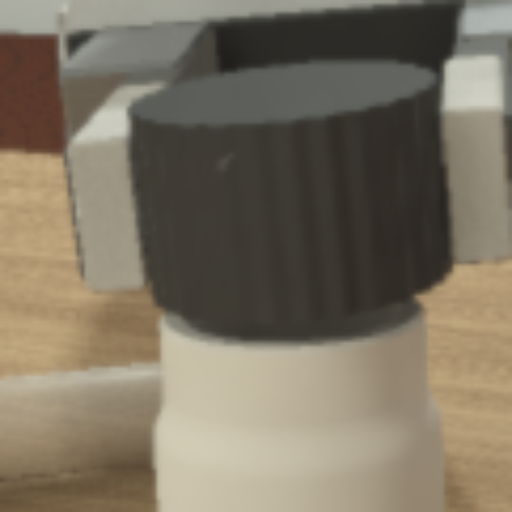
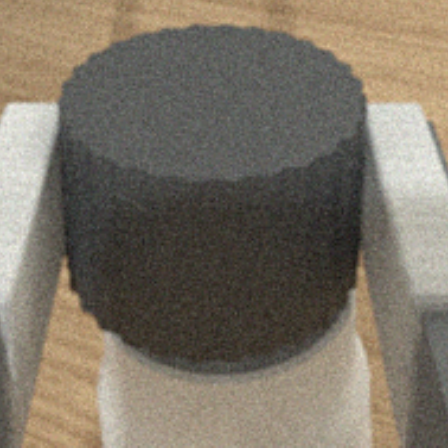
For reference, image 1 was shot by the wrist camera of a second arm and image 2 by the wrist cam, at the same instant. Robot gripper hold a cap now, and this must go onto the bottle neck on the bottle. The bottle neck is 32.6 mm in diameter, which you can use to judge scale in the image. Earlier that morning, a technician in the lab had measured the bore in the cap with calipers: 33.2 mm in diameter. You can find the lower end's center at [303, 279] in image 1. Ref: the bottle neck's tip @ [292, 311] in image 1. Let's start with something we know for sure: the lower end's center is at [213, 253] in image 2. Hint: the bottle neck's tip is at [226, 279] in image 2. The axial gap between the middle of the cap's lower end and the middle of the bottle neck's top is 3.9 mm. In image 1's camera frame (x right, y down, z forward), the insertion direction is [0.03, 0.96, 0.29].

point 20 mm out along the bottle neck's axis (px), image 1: [284, 148]
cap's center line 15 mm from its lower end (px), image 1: [289, 158]
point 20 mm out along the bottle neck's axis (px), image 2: [217, 143]
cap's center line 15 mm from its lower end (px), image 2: [212, 149]
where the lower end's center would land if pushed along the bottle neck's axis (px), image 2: [215, 279]
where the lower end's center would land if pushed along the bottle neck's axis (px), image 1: [304, 311]

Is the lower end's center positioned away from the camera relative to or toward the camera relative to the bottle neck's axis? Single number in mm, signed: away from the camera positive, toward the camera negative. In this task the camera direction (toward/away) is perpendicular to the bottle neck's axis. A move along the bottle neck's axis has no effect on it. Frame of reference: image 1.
-0.3

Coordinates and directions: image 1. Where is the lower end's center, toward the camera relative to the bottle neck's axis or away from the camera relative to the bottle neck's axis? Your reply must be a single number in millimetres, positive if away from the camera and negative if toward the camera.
-0.3

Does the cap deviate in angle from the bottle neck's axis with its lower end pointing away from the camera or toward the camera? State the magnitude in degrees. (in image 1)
1° away

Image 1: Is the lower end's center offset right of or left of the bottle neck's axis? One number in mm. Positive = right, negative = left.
+1.4

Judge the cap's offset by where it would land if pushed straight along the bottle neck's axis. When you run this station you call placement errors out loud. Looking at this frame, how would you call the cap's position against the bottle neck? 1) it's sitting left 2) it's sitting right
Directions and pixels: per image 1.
2

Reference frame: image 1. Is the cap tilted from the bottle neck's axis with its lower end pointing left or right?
right

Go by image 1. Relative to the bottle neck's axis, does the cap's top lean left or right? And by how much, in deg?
3° left
